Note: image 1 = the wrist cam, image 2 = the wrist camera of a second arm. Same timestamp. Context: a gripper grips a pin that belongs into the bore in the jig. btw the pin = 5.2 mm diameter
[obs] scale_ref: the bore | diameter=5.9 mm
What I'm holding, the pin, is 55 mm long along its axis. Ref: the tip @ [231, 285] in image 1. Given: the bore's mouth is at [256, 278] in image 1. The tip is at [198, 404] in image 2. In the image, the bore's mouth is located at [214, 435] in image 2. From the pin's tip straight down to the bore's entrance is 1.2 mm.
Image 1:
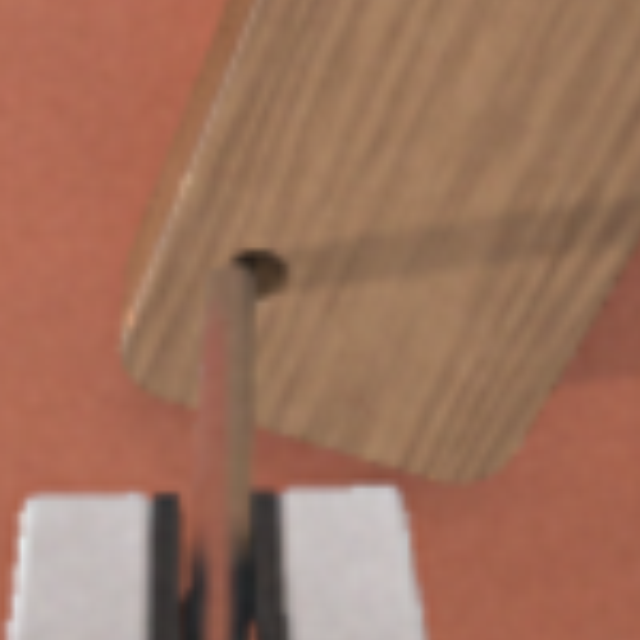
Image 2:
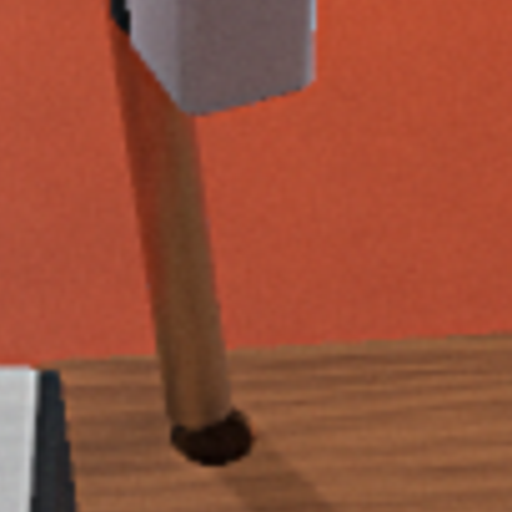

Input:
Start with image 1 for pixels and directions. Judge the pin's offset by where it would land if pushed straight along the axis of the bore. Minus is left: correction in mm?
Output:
2.5 mm

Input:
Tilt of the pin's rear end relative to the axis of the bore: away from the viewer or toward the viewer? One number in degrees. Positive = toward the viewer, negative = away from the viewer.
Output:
-3

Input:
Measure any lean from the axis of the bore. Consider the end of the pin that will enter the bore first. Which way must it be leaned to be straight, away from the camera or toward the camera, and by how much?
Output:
Away from the camera, 3°

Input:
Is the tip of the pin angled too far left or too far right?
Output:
Too far right
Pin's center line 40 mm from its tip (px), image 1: [220, 566]
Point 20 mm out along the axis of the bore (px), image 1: [260, 393]
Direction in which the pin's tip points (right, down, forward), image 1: [-0.04, -0.68, 0.73]
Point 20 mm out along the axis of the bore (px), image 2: [205, 230]
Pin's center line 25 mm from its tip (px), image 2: [162, 142]
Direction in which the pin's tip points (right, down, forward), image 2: [0.08, 0.72, 0.69]
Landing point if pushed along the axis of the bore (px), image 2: [199, 415]
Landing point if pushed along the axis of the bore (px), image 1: [231, 279]

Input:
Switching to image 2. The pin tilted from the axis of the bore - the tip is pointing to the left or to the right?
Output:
Right
